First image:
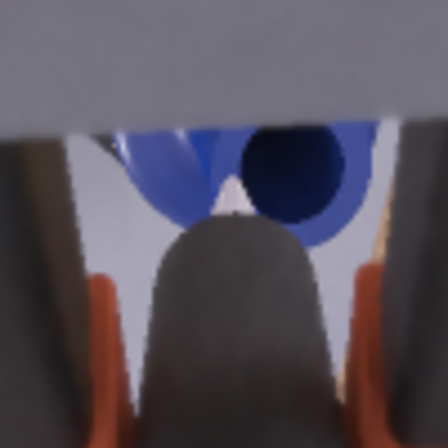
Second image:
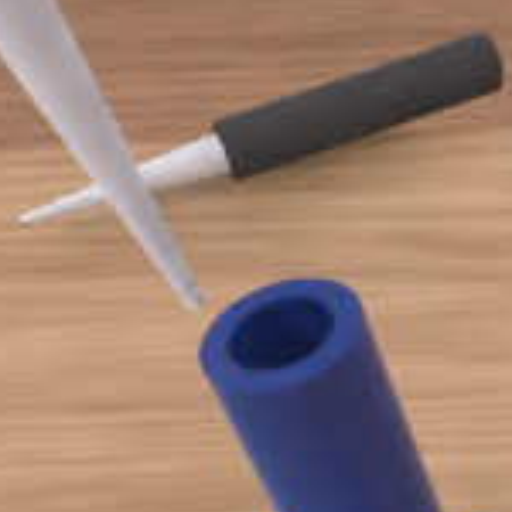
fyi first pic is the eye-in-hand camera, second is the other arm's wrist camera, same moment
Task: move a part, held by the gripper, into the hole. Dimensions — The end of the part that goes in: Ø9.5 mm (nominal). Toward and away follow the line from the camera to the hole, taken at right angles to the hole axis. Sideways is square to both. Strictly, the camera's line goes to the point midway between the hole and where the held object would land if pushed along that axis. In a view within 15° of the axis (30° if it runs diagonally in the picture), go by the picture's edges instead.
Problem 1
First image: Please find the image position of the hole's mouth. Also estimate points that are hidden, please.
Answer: x=291, y=169

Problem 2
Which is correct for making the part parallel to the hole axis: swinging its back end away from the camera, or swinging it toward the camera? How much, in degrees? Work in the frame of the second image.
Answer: toward, 2 deg

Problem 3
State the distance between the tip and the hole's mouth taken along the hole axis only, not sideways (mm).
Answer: 6.0 mm

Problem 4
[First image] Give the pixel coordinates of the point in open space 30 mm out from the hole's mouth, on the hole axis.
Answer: x=326, y=222

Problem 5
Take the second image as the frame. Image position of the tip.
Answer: x=196, y=303

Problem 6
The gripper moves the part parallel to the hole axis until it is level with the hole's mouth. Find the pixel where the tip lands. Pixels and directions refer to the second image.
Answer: x=216, y=344

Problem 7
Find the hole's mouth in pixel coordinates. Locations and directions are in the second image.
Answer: x=280, y=332

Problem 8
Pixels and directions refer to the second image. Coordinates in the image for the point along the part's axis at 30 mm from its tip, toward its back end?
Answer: x=50, y=66

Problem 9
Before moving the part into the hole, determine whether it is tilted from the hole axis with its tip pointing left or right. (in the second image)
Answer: right

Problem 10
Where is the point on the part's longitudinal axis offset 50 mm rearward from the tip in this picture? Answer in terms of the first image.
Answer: x=235, y=291

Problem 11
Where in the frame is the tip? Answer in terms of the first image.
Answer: x=232, y=184

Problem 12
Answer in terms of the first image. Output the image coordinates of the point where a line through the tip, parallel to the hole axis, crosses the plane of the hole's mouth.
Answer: x=228, y=174

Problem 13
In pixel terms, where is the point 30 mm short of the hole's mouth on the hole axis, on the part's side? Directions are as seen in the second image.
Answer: x=175, y=100
